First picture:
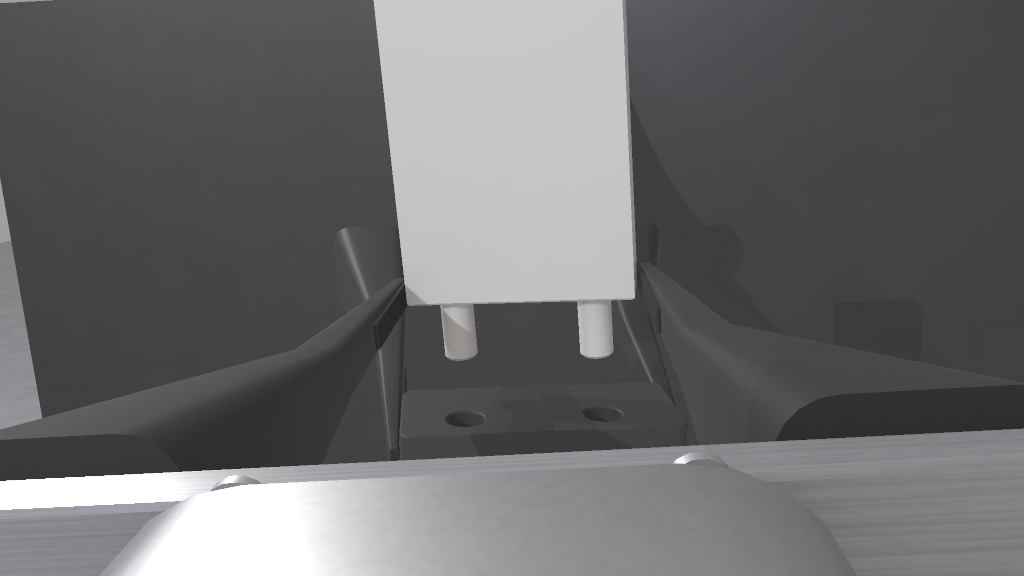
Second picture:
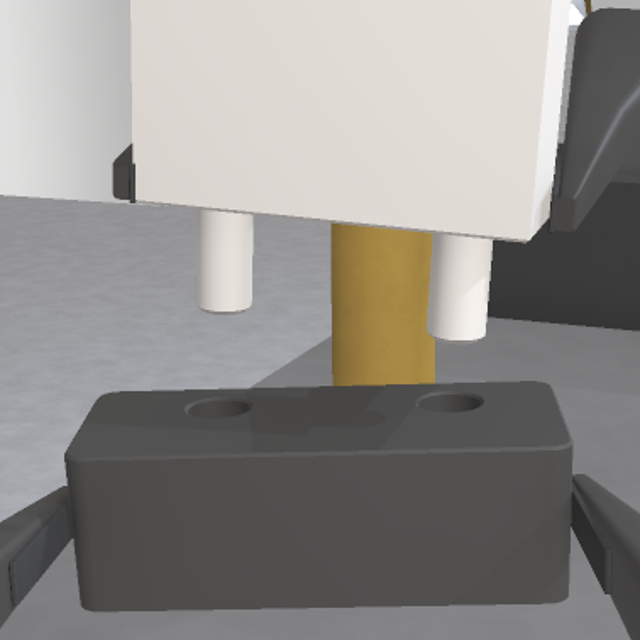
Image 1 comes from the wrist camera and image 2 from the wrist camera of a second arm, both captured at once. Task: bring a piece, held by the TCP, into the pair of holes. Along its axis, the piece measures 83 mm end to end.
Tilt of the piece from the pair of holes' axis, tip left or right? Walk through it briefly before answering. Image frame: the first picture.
Tip at (528, 355)
50 mm back along its center line: (509, 104)
If it were straight, that would be at (529, 103)
The difference has a component of 20.3 px left
At about 5.3 px/mm, that's 20.3 / 5.3 = 3.8 mm
Its tail end leans asin(3.8 / 50) = 4° that way, so its tip points right
=> right
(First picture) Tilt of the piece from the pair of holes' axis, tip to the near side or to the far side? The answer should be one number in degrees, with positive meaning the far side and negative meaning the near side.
0
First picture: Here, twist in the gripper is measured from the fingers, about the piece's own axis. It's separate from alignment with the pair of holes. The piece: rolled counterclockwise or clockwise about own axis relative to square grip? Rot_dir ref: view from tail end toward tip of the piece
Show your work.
Across its tip, its midline runs from (446, 356) to (612, 354)
Square in the fingers, that would run from (444, 360) to (612, 350)
So it's rolled about 8° clockwise
=> clockwise
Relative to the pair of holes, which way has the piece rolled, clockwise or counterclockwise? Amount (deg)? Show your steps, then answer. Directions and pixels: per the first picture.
Across its tip, its midline runs from (446, 356) to (612, 354)
Matched to the pair of holes, that would run from (444, 364) to (611, 346)
So it's rolled about 15° clockwise
=> clockwise, 15 degrees
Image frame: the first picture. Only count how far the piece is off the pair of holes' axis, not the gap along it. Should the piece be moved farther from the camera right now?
No
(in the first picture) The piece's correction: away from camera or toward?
Toward the camera.
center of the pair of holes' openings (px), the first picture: (534, 415)
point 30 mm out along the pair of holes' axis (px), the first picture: (536, 270)
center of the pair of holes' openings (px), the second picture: (333, 404)
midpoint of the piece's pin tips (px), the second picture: (336, 322)
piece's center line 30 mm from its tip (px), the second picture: (348, 51)
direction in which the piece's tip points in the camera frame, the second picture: [-0.04, 0.92, 0.38]
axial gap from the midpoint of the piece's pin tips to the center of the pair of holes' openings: 11.3 mm
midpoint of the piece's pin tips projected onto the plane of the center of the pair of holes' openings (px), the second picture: (340, 416)
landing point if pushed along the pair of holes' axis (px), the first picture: (528, 407)
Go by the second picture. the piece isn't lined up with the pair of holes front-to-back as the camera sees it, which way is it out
forward, toward the camera
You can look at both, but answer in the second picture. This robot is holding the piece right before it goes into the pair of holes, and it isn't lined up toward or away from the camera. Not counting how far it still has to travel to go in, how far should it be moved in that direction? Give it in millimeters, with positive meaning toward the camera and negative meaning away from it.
-4.6 mm
